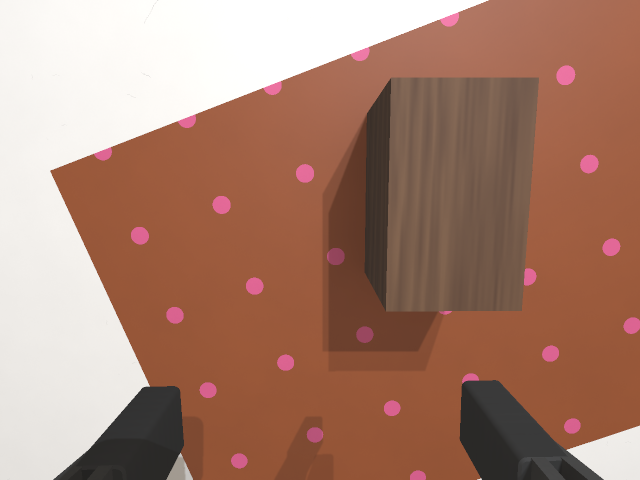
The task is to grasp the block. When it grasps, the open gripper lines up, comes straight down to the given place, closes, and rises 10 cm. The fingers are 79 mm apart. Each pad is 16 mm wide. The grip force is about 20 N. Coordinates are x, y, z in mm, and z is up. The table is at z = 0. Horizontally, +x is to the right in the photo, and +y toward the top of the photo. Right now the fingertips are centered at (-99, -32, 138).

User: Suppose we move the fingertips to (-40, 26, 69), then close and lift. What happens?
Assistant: It's held firmly, and lifts cleanly.

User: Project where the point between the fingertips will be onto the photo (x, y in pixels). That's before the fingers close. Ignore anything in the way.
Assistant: (452, 200)

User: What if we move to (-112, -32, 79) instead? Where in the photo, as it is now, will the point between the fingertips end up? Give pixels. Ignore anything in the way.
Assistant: (290, 334)

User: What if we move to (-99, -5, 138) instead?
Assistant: (321, 324)

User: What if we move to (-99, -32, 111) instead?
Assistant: (320, 370)

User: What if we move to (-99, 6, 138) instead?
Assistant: (321, 284)

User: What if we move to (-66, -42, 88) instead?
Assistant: (397, 364)

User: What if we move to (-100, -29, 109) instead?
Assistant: (317, 357)

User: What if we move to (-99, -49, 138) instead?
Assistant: (321, 468)
